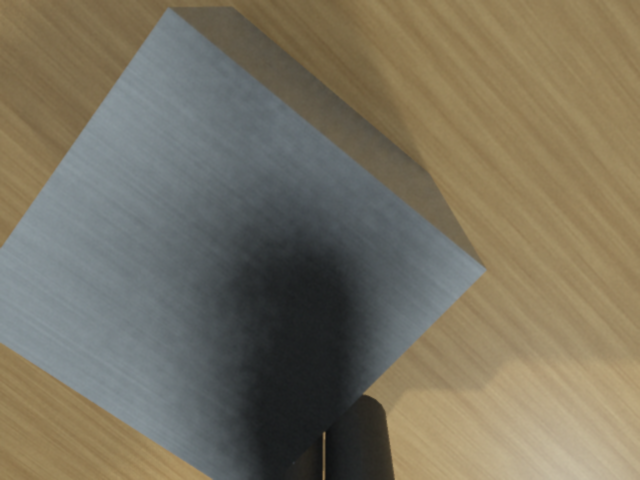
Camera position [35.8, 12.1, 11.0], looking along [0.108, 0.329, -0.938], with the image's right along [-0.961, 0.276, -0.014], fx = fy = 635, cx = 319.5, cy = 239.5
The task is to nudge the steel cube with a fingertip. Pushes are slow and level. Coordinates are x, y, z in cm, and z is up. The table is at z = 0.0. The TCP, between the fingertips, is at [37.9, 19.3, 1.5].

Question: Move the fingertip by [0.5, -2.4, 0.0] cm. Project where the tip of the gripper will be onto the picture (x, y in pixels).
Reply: [257, 339]

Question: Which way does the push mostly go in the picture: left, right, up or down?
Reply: up

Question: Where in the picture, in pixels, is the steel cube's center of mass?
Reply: [241, 229]

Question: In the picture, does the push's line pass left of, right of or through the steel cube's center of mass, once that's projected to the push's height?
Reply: Left of it

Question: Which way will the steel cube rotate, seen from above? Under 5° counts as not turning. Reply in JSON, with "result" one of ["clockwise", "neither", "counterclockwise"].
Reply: {"result": "clockwise"}
